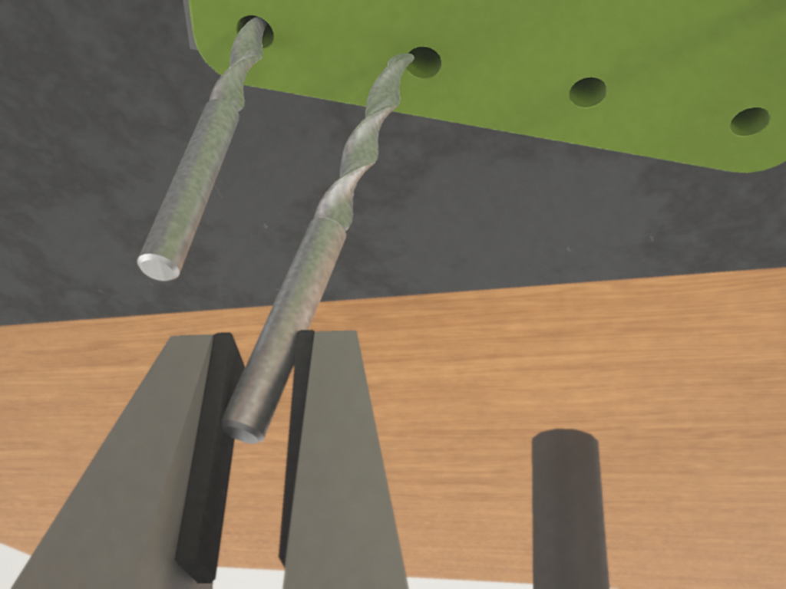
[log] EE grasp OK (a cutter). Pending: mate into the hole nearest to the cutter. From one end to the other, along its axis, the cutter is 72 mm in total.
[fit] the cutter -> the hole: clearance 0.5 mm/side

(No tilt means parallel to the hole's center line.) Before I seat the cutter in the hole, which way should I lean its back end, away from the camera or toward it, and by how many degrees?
Toward the camera, by 2.6 degrees.
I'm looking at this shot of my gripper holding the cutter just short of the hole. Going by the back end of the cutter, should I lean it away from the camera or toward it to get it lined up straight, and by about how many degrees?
Toward the camera, 2.6°
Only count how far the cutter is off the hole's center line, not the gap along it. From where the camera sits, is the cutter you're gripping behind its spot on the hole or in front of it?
In front
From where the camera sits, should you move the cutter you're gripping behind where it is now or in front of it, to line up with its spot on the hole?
Behind
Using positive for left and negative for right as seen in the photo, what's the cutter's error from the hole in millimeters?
+4 mm
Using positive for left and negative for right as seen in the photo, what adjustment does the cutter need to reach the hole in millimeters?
-4 mm
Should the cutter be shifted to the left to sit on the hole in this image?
No
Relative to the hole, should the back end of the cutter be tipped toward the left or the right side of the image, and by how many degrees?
Toward the right side, 8.5 degrees
